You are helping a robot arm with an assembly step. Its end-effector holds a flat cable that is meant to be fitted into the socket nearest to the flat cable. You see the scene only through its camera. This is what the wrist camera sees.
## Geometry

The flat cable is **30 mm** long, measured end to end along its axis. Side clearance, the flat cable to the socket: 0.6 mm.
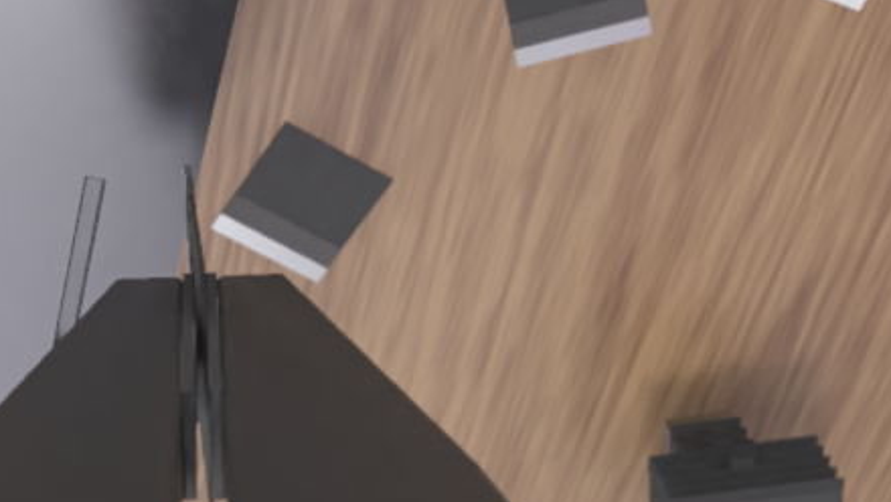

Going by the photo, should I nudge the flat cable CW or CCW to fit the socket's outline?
Nudge it 13° CW.

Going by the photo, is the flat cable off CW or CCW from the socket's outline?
It's off 13° CCW.

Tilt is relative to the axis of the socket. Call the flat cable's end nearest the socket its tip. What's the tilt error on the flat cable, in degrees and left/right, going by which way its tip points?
2° left

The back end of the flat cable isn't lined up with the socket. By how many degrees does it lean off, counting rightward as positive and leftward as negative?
+2°

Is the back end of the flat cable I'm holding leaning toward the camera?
Yes.

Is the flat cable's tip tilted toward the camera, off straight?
No.

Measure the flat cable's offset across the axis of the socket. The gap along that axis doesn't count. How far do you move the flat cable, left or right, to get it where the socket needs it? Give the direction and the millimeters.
14.1 mm left

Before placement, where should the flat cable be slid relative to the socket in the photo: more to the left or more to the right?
It should be slid more to the left.

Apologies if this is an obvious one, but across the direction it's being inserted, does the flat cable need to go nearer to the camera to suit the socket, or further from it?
further

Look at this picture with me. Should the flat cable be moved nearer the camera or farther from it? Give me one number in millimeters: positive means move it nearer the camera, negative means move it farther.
-9.7 mm

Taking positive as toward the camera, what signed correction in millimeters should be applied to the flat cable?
-9.7 mm
